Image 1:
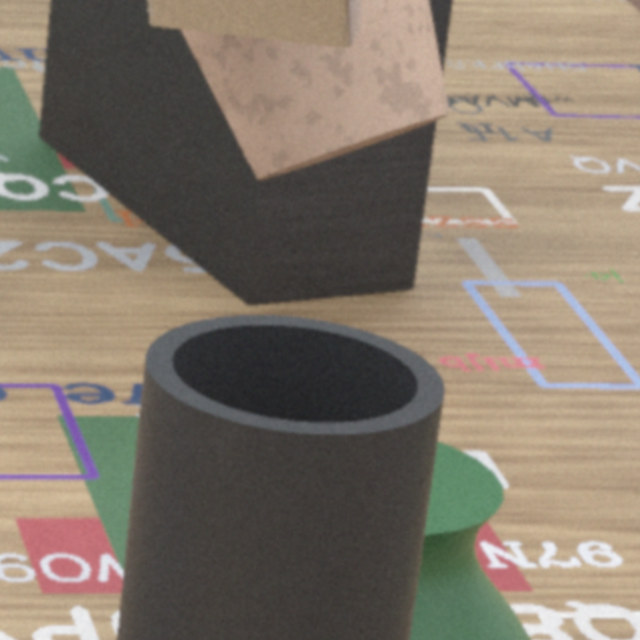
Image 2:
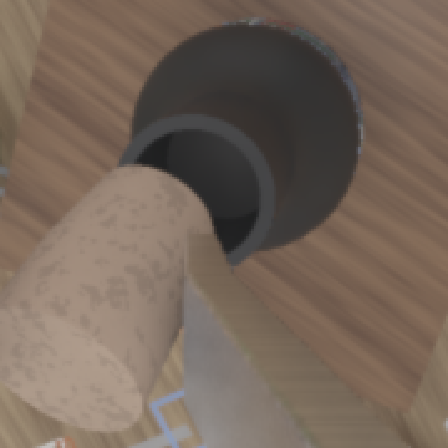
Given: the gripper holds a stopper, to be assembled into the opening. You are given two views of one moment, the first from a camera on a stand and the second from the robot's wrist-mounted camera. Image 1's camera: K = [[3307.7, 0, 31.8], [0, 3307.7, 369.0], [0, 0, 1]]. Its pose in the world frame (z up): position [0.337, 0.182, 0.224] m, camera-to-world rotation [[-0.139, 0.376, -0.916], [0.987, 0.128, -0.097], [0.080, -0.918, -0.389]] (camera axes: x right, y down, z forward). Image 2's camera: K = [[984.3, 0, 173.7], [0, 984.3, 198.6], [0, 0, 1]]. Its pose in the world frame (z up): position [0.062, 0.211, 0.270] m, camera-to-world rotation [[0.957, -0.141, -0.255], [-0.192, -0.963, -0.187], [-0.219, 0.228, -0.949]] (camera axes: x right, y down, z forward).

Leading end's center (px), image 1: [353, 147]
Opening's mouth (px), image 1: [294, 372]
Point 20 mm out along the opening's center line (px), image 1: [316, 191]
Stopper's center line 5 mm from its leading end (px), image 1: [337, 100]
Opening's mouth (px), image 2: [192, 196]
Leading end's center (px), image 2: [154, 213]
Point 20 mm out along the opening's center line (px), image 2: [169, 223]
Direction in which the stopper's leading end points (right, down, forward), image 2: [0.40, -0.66, 0.64]
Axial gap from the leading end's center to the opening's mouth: 24.9 mm
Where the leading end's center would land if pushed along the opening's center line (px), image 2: [186, 181]
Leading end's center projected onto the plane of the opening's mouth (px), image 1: [325, 373]
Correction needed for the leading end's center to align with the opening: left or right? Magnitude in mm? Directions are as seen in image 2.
Right, 1.3 mm
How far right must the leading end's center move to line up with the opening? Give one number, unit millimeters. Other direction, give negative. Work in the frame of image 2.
1.3
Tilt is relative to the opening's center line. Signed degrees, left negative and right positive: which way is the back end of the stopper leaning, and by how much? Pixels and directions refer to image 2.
-13°
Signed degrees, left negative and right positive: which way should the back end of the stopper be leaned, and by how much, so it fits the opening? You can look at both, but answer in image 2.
+13°
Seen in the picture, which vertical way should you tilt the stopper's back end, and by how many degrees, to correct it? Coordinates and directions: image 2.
Up, 29°
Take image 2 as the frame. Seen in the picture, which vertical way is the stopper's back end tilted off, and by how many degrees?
Down, 29°
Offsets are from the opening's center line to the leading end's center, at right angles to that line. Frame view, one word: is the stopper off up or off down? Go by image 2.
up
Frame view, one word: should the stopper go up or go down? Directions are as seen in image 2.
down
